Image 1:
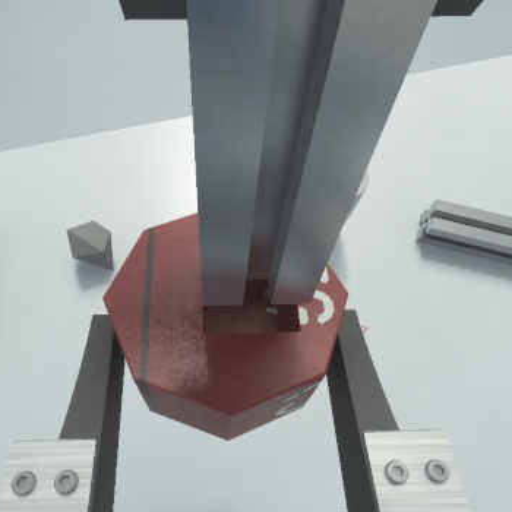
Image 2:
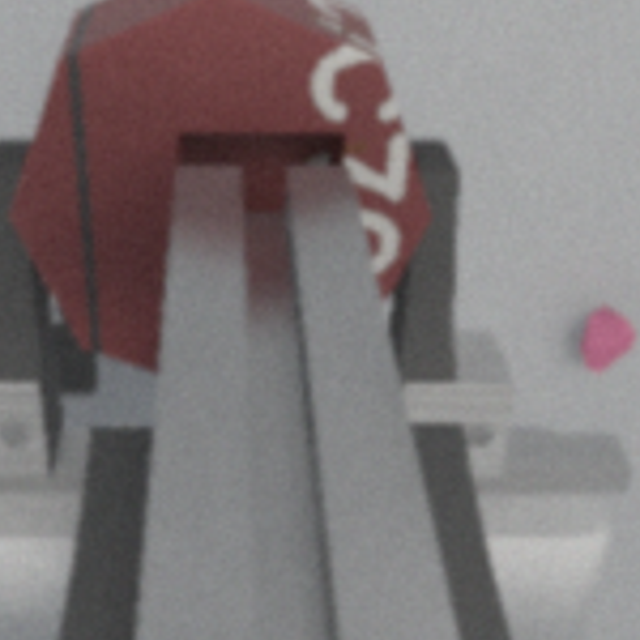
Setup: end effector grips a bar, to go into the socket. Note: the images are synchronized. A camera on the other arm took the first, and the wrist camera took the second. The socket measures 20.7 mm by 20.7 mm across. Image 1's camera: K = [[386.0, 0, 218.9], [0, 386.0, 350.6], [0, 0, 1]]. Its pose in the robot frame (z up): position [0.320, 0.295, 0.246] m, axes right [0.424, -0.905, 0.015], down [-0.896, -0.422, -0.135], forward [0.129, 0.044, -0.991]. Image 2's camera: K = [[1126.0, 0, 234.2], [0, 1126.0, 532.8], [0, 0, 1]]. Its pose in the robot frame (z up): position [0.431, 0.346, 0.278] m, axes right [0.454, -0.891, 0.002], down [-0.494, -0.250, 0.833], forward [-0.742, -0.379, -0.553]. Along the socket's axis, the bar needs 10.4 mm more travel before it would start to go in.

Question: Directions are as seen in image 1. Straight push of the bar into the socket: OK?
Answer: Yes. It's lined up and straight, so push it straight in.
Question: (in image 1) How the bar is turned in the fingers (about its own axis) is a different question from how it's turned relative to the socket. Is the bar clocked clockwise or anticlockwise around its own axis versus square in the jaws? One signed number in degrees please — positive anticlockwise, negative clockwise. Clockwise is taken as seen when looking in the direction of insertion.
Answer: -1
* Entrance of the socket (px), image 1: (249, 291)
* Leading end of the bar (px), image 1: (253, 261)
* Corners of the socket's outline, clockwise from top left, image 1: (201, 254), (290, 253), (301, 331), (202, 333)
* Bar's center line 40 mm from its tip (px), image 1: (288, 13)
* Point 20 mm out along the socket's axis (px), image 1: (258, 226)
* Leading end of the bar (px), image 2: (261, 248)
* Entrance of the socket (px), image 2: (259, 213)
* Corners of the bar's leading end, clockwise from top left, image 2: (176, 166), (350, 167), (339, 322), (180, 322)
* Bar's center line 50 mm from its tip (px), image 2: (277, 499)
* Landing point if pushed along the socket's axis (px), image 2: (259, 212)
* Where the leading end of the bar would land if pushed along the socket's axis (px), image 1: (248, 291)
